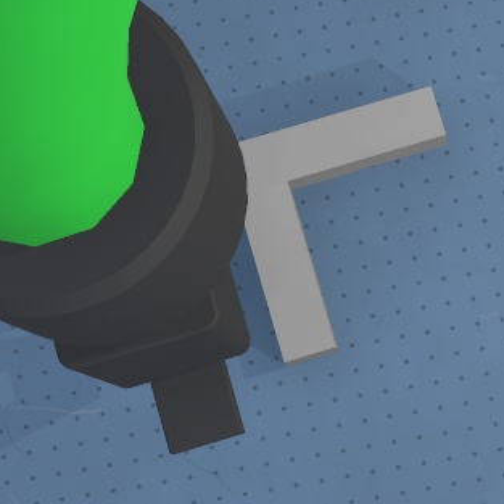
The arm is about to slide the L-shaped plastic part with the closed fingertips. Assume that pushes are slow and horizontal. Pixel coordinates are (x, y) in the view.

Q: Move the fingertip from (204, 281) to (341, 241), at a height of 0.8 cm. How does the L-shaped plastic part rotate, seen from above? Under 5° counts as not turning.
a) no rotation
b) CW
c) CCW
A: c
